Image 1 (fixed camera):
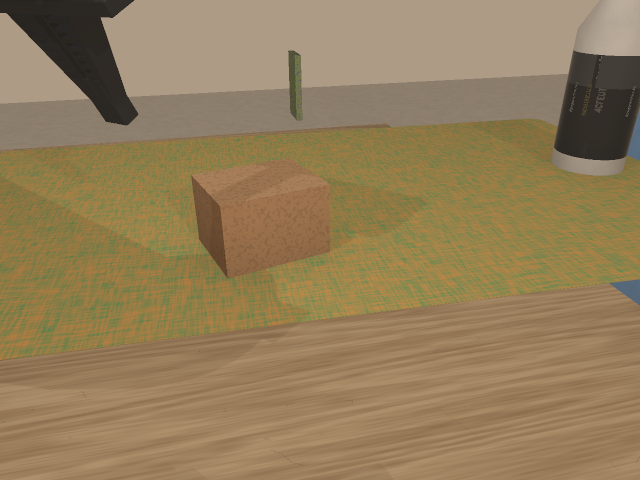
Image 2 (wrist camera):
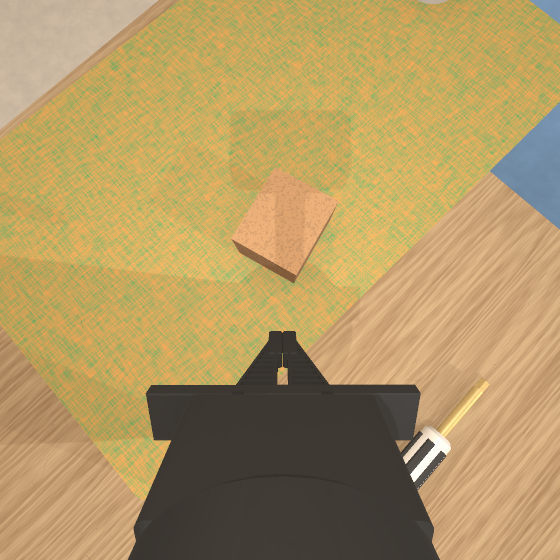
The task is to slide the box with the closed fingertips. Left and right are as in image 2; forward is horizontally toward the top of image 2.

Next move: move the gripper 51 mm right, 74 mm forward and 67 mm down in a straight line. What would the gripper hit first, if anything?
Nothing
